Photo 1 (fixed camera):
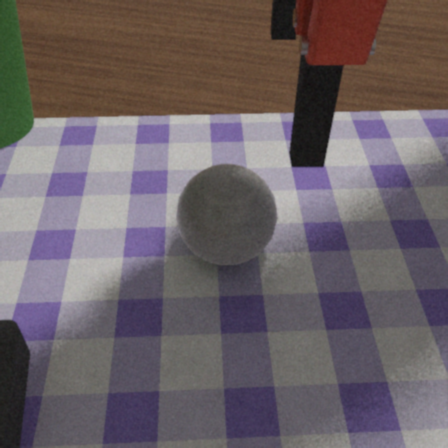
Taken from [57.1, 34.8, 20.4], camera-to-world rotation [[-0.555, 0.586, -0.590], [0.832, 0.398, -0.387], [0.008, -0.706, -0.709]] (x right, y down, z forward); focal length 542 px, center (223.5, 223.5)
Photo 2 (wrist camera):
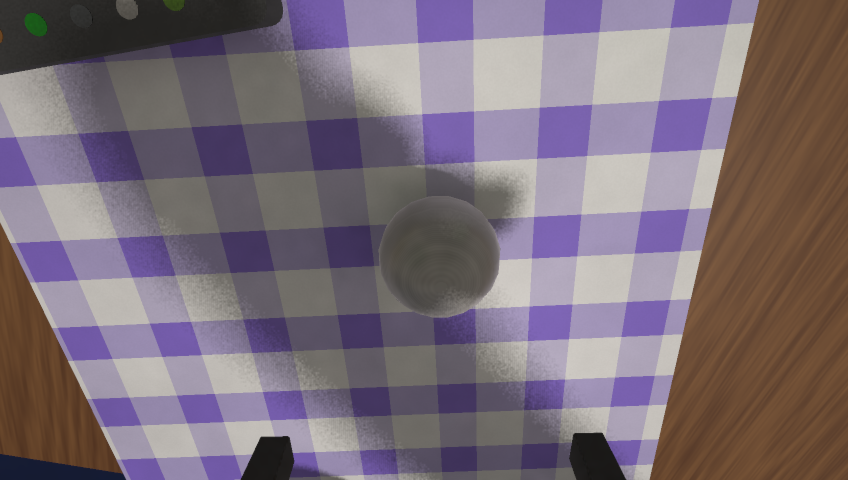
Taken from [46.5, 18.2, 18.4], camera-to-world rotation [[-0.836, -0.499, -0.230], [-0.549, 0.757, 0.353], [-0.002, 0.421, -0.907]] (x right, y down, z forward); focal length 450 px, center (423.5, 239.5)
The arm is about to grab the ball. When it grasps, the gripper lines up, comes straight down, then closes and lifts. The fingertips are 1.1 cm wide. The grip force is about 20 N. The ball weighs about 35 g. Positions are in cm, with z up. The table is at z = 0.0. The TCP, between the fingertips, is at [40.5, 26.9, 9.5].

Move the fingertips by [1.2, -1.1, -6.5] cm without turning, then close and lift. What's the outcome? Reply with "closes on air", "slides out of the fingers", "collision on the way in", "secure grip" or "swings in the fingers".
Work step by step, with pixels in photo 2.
Open fingertips: [320, 282] and [517, 279]
Their height above the table: 2.9 cm
Way in: clear.
The fingers overlap it by 1.9 cm from their tips.
Width at the pads: 4.5 cm
Once gripped, the pads press on it about 15° from head-on.
Weight: about 35 g
Center of mass: [439, 256], 0.8 cm horizontally from the middle of where it's gripped
The pads can hold that.
Answer: secure grip

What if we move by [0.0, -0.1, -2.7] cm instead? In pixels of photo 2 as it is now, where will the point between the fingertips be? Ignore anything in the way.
[432, 376]

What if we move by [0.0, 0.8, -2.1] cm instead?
[416, 408]

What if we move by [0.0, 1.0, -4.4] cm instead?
[416, 364]

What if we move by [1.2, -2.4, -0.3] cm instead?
[444, 364]
